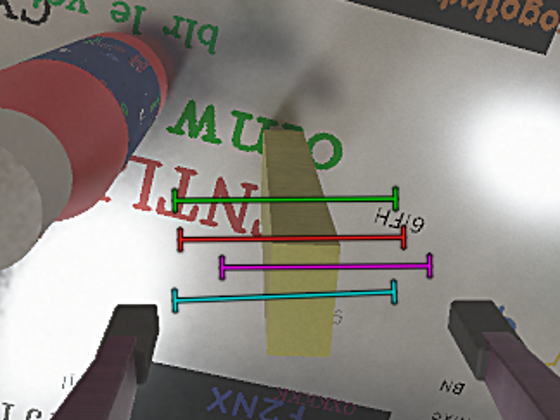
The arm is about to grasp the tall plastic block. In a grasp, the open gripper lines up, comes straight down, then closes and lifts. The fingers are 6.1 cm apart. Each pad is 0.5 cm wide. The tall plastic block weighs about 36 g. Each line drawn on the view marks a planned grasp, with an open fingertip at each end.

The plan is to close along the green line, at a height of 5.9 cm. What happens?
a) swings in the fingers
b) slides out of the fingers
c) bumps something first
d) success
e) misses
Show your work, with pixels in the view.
Open fingertips: [174, 200] and [395, 198]
Way in: clear.
The fingers overlap it by 2.8 cm from their tips.
Width at the pads: 1.5 cm
Once gripped, the pads press on it head-on.
Weight: about 36 g
Center of mass: [289, 217], 1.4 cm horizontally from the middle of where it's gripped
The pads can hold that.
Answer: d
